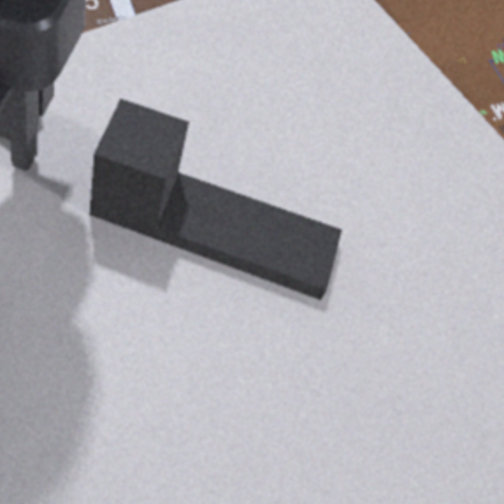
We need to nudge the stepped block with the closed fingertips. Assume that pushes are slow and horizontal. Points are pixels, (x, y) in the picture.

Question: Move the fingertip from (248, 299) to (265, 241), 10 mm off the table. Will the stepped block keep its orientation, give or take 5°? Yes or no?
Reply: No
